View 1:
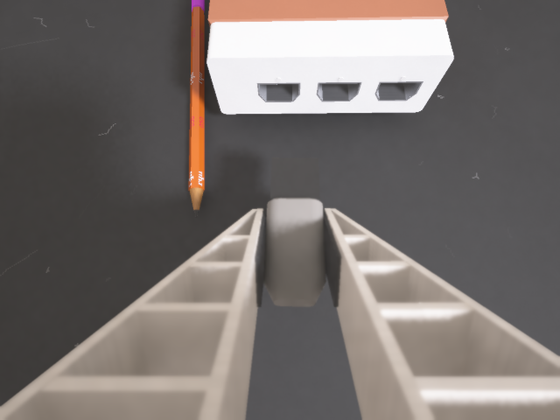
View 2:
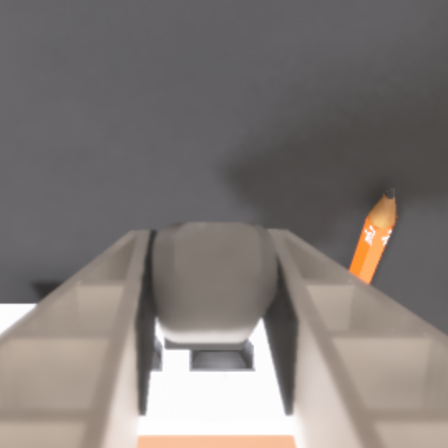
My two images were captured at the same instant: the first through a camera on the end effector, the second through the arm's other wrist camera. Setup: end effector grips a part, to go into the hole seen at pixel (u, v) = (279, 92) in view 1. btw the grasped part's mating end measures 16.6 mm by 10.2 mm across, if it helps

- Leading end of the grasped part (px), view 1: (294, 166)
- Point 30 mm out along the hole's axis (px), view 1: (279, 151)
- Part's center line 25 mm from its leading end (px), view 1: (294, 226)
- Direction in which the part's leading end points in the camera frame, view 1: [0.02, -0.88, 0.48]
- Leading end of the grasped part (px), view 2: (203, 327)
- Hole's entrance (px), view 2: (221, 350)
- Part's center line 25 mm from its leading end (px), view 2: (208, 297)
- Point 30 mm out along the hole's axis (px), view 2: (226, 311)
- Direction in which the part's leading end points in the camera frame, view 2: [-0.01, 0.36, 0.93]
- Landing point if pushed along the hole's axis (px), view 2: (200, 378)
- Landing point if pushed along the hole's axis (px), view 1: (293, 79)

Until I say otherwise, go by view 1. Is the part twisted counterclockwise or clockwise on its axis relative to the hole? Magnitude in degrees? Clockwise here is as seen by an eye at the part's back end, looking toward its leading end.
0°

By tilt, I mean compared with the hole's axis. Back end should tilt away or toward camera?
away

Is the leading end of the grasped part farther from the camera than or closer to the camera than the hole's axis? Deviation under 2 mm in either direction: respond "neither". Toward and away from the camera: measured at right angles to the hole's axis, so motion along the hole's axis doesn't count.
Closer

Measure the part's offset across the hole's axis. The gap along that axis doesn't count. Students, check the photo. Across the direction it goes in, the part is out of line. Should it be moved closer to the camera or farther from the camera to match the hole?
Farther

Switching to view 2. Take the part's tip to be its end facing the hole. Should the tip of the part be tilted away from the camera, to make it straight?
No

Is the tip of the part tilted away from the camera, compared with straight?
Yes
